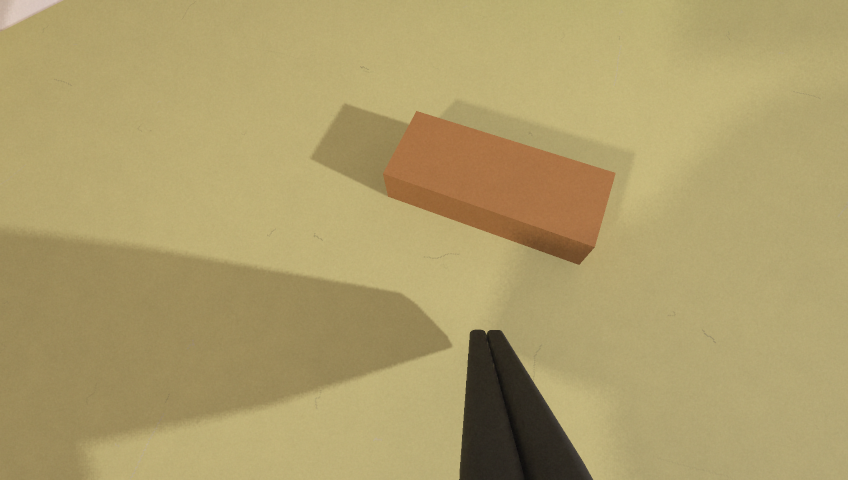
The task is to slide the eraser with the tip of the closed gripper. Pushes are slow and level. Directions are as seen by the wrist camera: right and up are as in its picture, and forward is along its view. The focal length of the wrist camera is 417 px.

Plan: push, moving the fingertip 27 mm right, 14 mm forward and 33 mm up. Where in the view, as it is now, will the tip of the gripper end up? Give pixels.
(582, 198)

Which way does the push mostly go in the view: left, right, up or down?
up

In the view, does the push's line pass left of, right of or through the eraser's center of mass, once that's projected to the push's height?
Right of it

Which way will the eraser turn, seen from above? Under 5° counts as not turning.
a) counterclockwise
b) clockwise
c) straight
a
